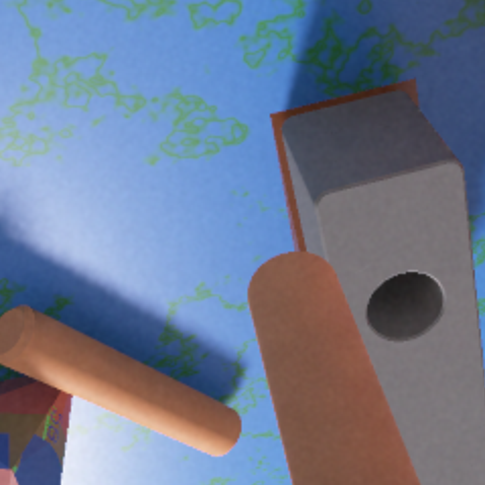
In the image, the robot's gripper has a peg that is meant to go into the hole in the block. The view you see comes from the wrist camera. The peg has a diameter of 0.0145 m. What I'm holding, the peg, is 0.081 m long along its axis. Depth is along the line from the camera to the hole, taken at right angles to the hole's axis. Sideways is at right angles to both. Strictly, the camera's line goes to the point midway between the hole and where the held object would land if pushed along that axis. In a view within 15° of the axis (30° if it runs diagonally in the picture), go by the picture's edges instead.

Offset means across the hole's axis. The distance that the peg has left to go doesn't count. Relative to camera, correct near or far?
Far
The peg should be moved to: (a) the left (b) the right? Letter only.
b
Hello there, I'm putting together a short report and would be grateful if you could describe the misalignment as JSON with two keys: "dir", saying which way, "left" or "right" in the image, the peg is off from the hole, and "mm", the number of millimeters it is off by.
{"dir": "left", "mm": 17}
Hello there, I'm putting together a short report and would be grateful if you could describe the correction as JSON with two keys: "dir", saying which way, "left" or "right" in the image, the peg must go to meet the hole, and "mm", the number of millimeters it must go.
{"dir": "right", "mm": 17}
